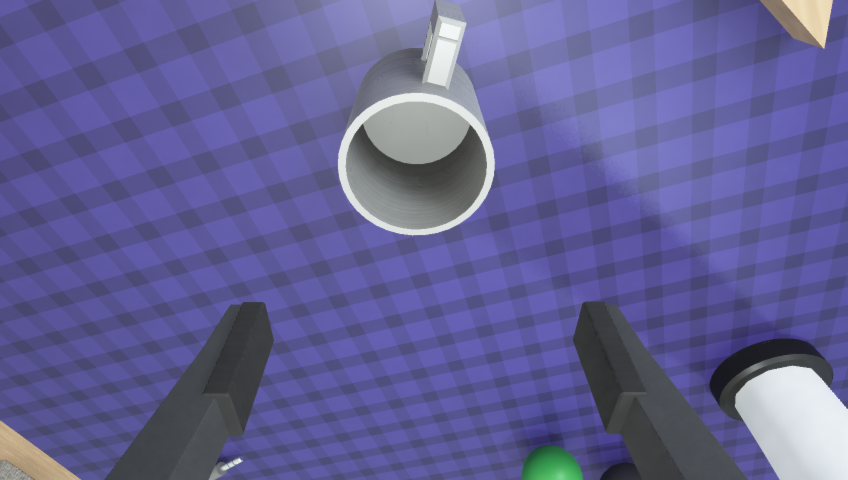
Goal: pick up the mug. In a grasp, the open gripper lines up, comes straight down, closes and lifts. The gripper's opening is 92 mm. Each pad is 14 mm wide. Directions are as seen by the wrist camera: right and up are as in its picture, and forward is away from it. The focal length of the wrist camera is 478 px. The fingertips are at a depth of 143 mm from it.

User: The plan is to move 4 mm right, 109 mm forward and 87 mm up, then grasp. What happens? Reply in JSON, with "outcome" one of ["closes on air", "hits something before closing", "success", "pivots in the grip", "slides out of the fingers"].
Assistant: {"outcome": "success"}

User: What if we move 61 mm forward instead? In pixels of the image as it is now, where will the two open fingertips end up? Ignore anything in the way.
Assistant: (316, 297) and (531, 297)

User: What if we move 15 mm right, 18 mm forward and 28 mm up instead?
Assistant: (332, 228) and (604, 228)

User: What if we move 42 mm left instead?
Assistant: (128, 321) and (437, 321)
